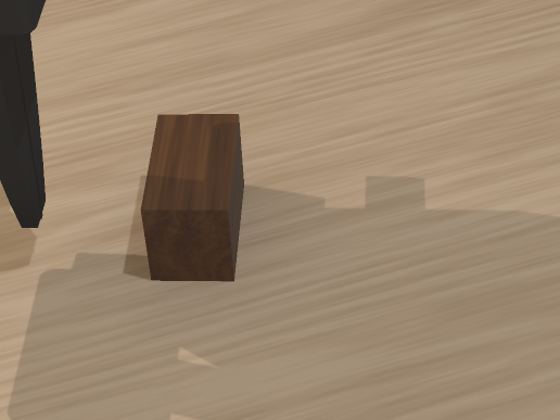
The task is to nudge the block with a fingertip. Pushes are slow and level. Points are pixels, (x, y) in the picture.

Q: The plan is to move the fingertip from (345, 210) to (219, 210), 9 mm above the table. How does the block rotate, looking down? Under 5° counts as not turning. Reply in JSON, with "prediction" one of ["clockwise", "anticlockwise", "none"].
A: {"prediction": "none"}
